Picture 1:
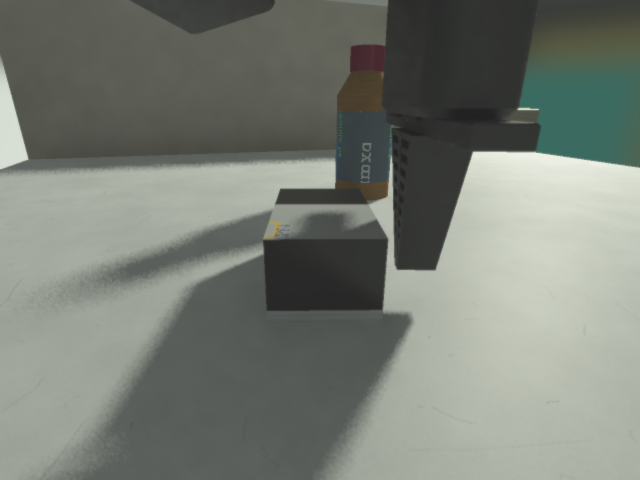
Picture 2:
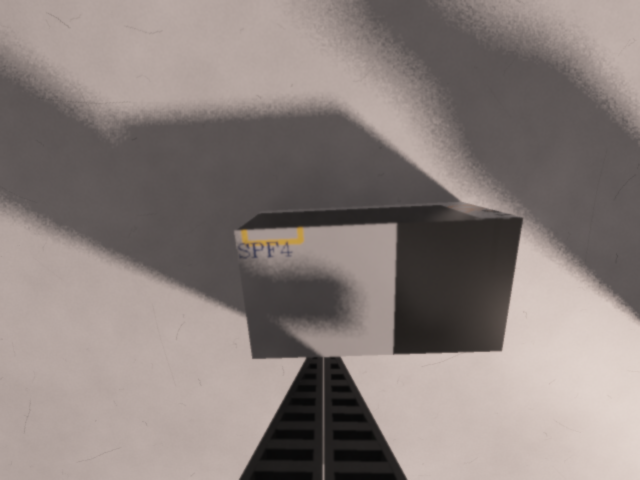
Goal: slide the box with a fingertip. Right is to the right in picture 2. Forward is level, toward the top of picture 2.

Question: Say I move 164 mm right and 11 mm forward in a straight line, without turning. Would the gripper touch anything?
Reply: Yes
